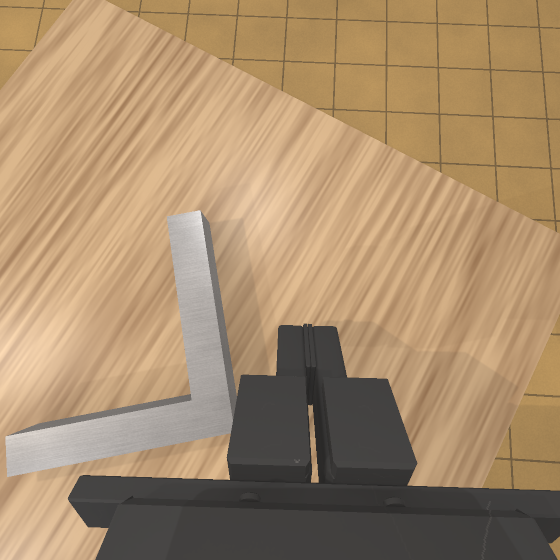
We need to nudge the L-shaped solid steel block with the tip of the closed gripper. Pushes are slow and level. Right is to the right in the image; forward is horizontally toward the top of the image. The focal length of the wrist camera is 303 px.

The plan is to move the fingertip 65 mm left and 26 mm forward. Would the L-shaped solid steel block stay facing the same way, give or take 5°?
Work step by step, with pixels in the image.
The push goes from (306, 342) to (161, 282).
In the image, it goes mostly left.
The center of mass is at (164, 367). Projected to the push's height, it's at (160, 368).
The push's line passes above the center of mass.
Pushing left, above the center of mass, turns it counterclockwise.
Answer: No.
